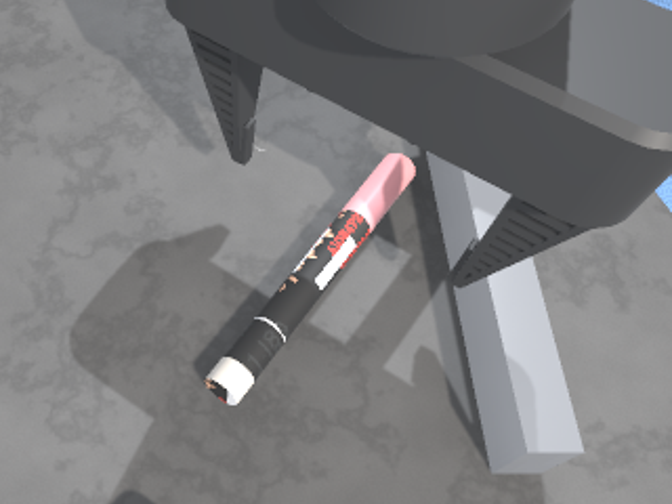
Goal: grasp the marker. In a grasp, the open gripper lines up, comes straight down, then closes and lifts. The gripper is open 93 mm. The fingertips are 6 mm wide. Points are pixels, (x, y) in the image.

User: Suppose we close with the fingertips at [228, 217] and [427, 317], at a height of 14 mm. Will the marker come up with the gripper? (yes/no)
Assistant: no
